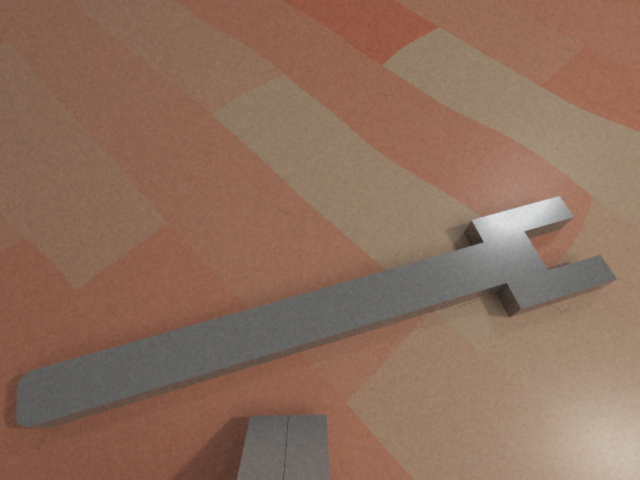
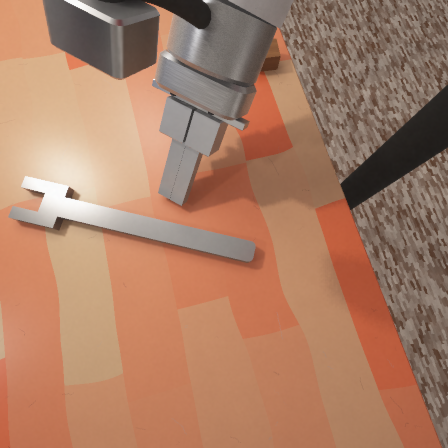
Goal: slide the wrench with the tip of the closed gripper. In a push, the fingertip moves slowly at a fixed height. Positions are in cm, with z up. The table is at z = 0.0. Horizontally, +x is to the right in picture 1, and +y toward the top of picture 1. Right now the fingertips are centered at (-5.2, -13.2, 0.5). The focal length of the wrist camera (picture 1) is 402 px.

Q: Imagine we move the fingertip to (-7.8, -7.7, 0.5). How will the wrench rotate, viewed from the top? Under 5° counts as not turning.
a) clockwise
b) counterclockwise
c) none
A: a

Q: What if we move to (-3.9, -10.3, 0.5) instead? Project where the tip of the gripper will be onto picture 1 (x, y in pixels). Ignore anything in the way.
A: (323, 350)

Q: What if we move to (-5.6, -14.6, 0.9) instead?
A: (275, 473)
